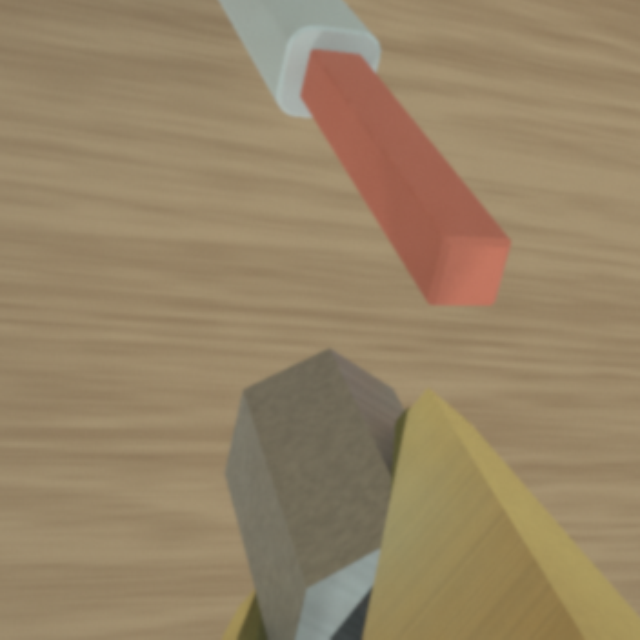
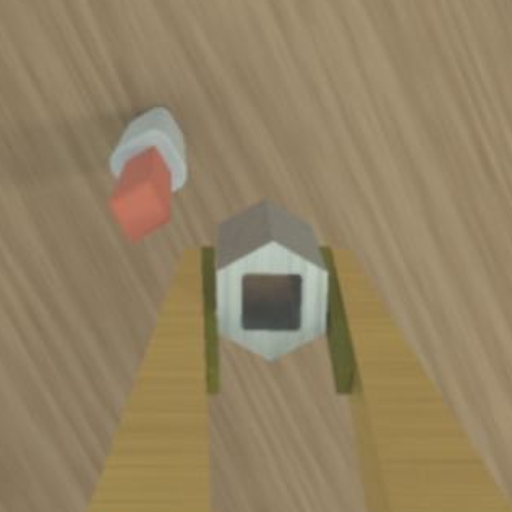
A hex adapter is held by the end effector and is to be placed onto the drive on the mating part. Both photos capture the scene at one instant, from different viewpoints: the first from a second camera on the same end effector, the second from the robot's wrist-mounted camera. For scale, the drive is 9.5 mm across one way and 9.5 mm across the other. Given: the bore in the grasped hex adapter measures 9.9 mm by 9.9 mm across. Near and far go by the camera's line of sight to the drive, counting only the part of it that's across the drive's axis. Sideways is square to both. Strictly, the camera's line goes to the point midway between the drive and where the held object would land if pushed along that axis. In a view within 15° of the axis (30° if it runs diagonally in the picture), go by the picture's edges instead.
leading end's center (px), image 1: x=310, y=428
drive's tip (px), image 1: x=472, y=274
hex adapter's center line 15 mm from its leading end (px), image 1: x=342, y=507
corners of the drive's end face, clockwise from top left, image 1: x=450, y=244, x=508, y=246, x=492, y=303, x=435, y=303
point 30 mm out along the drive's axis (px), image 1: x=576, y=421
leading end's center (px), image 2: x=263, y=250
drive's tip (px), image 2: x=139, y=212
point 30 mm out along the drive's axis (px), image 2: x=132, y=241
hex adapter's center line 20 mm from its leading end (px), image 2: x=268, y=279
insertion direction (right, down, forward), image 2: [0.00, -0.23, 0.97]
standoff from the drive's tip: 4.8 mm
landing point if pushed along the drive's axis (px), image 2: x=261, y=245
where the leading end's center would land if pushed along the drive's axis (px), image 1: x=300, y=403
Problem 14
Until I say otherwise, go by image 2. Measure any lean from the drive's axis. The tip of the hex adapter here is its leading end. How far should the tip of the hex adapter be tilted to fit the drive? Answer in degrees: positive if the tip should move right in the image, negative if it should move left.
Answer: -2°
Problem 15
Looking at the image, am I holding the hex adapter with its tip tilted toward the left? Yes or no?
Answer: No
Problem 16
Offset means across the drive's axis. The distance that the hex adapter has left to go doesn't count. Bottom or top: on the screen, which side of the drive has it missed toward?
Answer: bottom
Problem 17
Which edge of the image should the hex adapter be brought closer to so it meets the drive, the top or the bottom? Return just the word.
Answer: top
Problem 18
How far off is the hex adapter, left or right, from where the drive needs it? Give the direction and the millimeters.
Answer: 24.3 mm right
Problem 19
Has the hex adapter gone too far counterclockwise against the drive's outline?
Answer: No
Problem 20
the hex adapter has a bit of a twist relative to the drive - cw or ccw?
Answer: cw
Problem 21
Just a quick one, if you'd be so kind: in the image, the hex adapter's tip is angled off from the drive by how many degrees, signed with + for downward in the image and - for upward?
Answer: -3°
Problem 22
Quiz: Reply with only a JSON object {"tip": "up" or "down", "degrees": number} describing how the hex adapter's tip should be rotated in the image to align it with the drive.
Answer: {"tip": "down", "degrees": 3}
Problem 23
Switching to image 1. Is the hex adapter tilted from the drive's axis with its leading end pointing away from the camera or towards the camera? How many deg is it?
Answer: 4° away
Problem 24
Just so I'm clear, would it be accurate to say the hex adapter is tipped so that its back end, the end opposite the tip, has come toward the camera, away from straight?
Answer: Yes
